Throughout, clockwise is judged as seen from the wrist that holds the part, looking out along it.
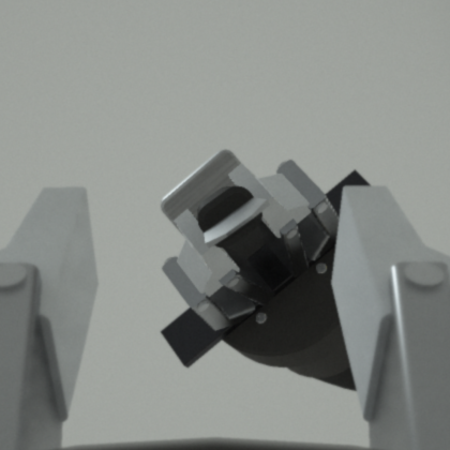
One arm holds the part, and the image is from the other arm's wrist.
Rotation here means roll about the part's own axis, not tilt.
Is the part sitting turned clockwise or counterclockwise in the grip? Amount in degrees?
Counterclockwise, 5°
